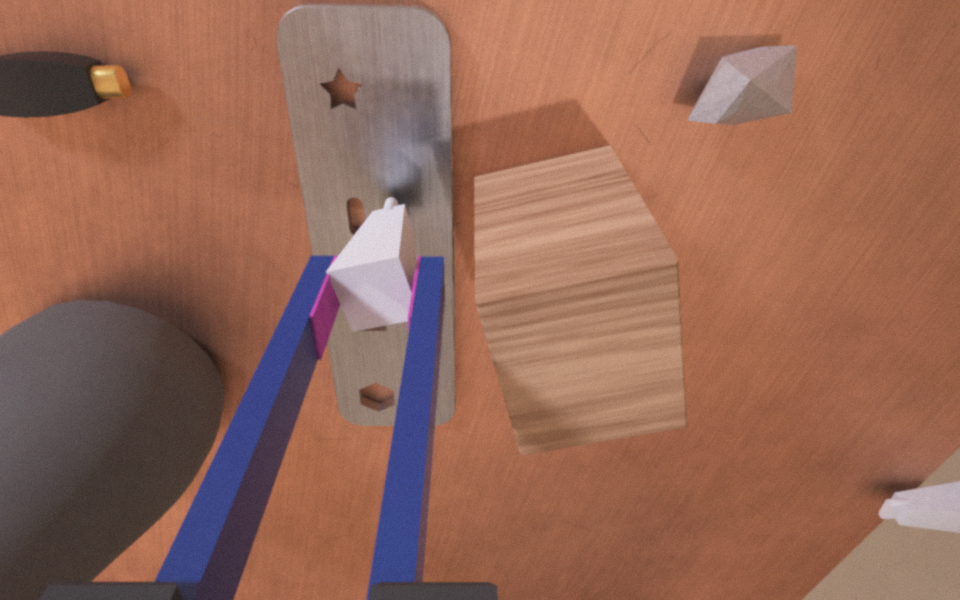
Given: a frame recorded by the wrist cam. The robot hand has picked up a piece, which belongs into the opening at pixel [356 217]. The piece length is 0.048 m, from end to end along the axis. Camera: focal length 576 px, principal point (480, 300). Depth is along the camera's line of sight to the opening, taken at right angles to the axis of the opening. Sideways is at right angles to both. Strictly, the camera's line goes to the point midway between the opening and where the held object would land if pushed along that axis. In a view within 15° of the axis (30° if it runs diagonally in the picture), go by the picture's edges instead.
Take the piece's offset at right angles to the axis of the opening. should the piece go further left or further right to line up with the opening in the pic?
further left

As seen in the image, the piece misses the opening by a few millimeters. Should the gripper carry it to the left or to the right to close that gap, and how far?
To the left, 12 mm

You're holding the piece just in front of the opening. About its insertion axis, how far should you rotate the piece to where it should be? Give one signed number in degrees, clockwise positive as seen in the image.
+14°

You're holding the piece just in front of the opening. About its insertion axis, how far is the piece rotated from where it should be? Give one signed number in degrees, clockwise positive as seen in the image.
-14°

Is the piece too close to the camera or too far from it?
Too close

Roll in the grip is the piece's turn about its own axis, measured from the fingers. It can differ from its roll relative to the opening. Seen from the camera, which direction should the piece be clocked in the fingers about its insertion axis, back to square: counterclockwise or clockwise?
clockwise
